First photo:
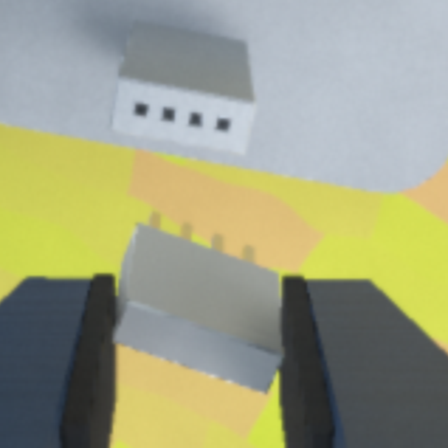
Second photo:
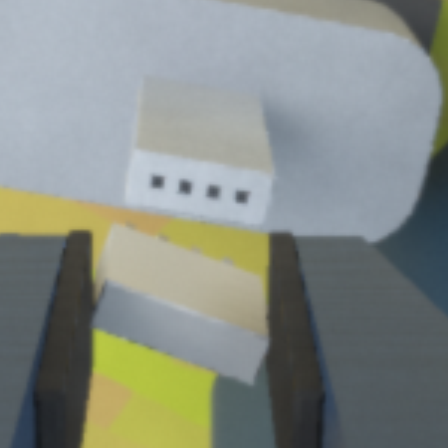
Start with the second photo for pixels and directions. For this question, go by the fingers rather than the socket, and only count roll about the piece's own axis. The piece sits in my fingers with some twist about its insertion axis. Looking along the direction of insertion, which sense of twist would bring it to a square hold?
Counterclockwise
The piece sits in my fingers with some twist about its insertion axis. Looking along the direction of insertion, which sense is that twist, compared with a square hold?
Clockwise
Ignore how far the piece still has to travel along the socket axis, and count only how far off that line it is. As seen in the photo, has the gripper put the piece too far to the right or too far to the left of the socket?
It has put it too far to the left.
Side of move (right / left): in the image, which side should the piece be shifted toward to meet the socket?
Right
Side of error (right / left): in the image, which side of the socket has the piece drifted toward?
Left
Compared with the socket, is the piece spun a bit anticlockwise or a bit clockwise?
clockwise
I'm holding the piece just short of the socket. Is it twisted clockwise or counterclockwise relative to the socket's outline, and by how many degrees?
Clockwise, 11 degrees.
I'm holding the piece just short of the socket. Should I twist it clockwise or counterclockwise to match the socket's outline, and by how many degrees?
Counterclockwise, 11 degrees.
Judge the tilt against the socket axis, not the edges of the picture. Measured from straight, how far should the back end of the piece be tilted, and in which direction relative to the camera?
4°, away from the camera
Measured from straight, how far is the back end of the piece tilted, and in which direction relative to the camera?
4°, toward the camera
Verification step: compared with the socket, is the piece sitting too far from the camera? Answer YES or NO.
NO
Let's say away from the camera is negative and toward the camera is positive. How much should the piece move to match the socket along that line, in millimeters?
-4.5 mm
